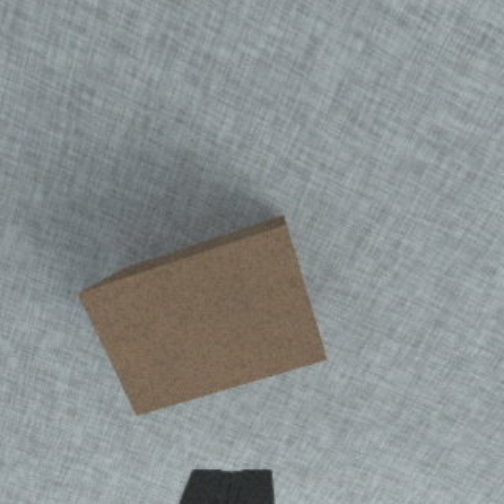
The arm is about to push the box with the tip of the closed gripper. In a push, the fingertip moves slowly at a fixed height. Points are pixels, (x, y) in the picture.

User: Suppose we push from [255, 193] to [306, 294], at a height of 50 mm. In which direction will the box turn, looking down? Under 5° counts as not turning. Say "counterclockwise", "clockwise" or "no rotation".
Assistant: clockwise
